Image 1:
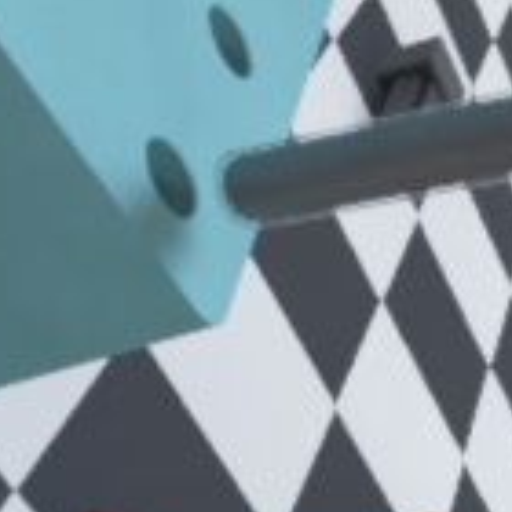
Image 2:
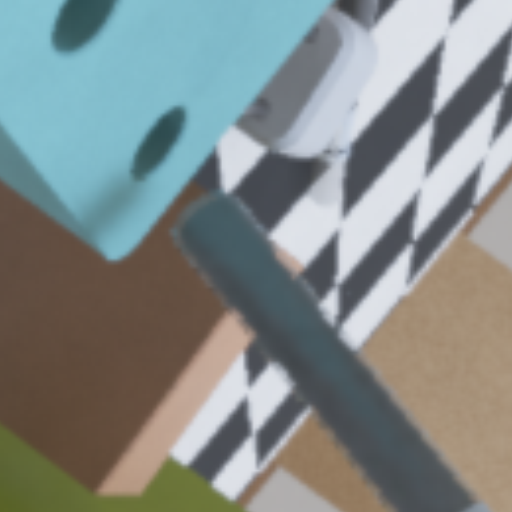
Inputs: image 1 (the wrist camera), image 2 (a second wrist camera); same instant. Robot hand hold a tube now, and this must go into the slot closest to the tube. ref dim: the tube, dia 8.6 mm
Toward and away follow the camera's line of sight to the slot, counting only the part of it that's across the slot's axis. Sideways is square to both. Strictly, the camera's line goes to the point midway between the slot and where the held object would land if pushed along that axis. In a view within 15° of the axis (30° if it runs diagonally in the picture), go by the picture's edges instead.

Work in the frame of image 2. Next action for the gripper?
Swing the tube's tail end 14 degrees toward the top of the picture and 5 degrees further from the camera, pivoting on its tip. Move the tube 4 mm toward the top of the picture and 2 mm nearer to the camera. Then guide it straight in.
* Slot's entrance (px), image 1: (173, 177)
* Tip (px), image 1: (239, 191)
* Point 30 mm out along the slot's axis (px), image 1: (419, 101)
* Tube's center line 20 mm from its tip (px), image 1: (388, 160)
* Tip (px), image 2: (201, 214)
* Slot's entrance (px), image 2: (160, 143)
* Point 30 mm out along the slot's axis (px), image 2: (382, 306)
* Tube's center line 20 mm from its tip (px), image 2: (312, 353)
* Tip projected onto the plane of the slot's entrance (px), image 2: (145, 173)
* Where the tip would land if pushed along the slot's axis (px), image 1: (178, 209)
